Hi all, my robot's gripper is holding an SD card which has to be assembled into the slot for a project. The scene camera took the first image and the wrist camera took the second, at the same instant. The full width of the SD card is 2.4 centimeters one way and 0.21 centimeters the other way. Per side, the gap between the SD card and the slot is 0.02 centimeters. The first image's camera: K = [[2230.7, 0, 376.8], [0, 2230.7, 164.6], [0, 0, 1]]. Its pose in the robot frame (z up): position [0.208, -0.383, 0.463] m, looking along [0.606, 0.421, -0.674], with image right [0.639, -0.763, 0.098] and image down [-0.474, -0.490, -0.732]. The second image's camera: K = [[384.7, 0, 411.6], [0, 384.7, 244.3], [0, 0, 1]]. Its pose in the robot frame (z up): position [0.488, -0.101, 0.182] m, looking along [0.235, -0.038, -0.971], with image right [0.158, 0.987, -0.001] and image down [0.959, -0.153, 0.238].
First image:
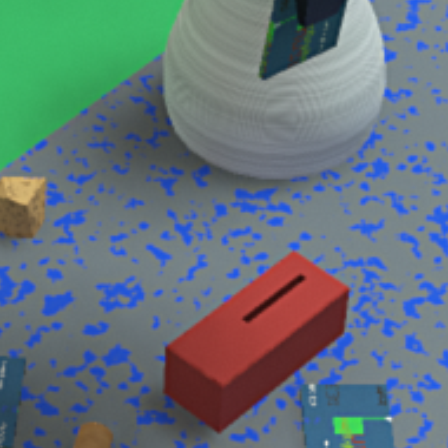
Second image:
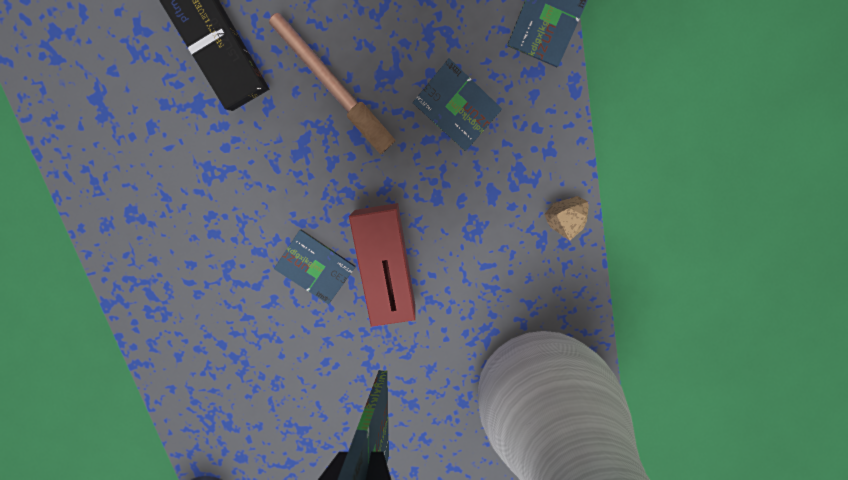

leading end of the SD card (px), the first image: [297, 61]
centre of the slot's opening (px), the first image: [274, 298]
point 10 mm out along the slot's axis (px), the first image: [276, 272]
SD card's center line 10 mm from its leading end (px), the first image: [303, 33]
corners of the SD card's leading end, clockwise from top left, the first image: [257, 76], [331, 42], [336, 47], [263, 81]
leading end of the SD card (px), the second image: [384, 413]
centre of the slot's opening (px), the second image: [389, 286]
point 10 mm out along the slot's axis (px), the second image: [388, 294]
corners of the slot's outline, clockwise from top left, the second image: [381, 260], [387, 259], [396, 310], [391, 311]
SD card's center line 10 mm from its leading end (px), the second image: [375, 444]
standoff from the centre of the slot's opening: 81 mm
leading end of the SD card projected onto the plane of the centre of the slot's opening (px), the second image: [397, 293]
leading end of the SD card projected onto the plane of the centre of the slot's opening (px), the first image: [275, 286]

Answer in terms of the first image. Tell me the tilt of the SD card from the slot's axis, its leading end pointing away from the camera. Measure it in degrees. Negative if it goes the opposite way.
5

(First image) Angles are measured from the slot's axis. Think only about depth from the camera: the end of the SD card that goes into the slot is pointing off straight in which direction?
Away from the camera

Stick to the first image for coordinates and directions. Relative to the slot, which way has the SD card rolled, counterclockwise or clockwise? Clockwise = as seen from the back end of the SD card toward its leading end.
clockwise

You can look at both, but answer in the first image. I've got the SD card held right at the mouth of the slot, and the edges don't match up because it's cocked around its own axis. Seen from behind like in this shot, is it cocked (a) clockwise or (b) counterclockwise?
a

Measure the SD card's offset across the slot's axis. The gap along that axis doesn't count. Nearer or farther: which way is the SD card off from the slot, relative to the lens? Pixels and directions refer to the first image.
Farther

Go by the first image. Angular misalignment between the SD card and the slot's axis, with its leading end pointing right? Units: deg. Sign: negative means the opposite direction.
-5

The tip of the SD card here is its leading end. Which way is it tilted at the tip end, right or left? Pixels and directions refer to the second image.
right
